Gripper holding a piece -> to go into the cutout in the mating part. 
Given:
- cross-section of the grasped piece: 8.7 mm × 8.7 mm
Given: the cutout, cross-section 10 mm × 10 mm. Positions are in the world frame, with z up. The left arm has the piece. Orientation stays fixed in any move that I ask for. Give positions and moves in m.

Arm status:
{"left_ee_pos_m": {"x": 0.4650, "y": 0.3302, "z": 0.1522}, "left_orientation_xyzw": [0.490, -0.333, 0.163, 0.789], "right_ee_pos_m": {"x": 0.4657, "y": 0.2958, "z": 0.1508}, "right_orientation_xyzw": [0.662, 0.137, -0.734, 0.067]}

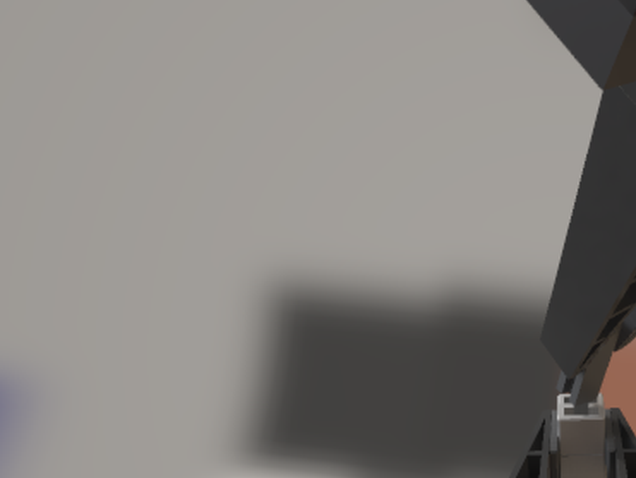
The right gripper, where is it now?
{"x": 0.4657, "y": 0.2958, "z": 0.1508}
